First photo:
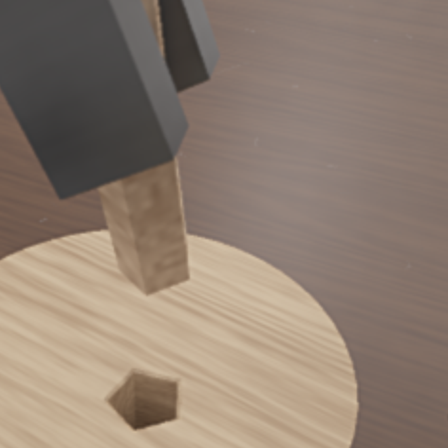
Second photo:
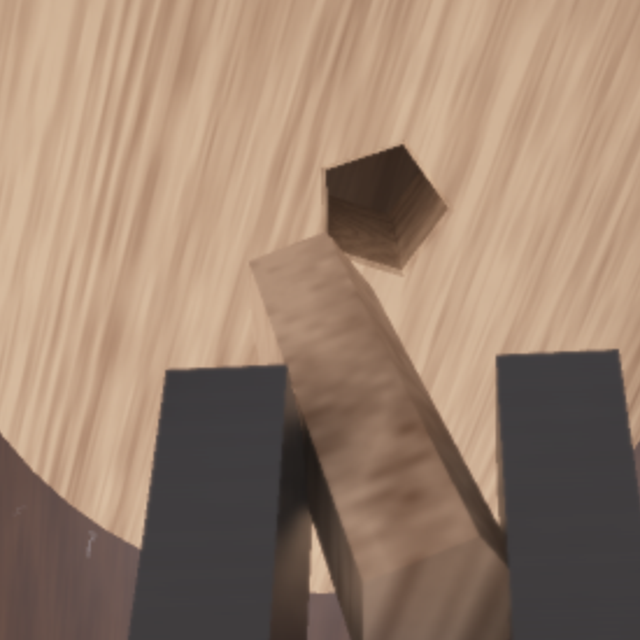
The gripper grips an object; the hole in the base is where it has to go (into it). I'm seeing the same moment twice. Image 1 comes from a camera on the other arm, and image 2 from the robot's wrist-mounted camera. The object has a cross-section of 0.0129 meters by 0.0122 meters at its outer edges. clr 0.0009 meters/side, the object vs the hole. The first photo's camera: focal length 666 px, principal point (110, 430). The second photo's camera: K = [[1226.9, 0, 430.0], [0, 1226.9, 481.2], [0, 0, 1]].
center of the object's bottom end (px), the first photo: (157, 266)
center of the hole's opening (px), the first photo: (146, 398)
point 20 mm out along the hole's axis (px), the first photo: (146, 325)
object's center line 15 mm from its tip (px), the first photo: (145, 199)
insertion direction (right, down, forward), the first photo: [0.05, 0.60, 0.80]
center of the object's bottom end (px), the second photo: (305, 294)
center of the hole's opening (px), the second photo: (381, 210)
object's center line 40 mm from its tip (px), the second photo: (406, 531)
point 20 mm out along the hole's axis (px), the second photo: (394, 267)
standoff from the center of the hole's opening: 0.0257 m
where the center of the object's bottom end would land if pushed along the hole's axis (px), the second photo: (303, 217)
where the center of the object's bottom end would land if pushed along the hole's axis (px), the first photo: (156, 365)

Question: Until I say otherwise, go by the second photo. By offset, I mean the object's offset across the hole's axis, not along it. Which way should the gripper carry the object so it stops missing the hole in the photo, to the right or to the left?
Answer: It should carry it to the right.

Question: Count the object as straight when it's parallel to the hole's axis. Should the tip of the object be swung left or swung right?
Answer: It should be swung right.

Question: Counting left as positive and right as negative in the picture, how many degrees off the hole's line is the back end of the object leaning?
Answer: -9.2°

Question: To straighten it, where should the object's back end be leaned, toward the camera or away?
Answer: It should be leaned toward the camera.

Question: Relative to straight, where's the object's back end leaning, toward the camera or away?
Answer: It's leaning away from the camera.

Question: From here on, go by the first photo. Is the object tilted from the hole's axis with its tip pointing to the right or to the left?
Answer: right
